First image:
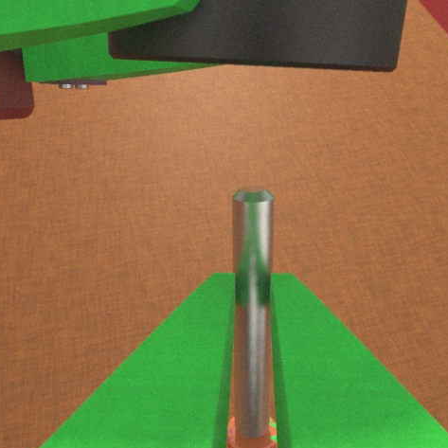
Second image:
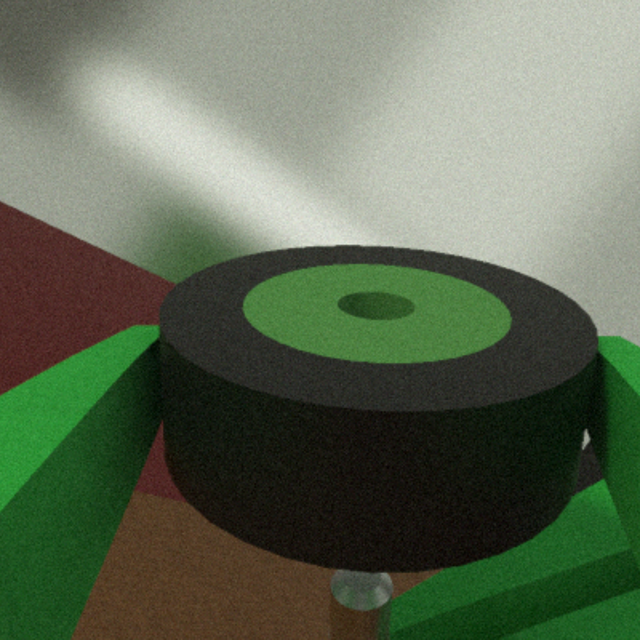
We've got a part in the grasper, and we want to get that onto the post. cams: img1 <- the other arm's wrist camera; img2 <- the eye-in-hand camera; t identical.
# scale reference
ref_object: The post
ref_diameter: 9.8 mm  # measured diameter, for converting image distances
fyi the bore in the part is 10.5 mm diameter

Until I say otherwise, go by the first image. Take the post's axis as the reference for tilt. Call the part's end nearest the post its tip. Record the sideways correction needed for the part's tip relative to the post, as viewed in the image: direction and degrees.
Right, 3°

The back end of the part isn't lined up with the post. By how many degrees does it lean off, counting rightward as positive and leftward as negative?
+3°

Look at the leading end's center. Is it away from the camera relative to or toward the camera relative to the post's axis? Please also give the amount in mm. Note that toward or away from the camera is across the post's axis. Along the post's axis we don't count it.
0.1 mm away

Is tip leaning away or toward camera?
away

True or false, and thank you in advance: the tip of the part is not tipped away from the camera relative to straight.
False
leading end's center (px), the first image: [252, 65]
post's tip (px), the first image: [253, 188]
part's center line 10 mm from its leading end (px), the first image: [254, 12]
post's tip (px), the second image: [362, 576]
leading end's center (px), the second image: [369, 434]
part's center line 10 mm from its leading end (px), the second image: [372, 371]
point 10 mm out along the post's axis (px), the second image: [364, 524]
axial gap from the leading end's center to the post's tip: 26.2 mm
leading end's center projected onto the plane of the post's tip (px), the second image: [362, 578]
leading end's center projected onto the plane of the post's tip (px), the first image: [251, 188]
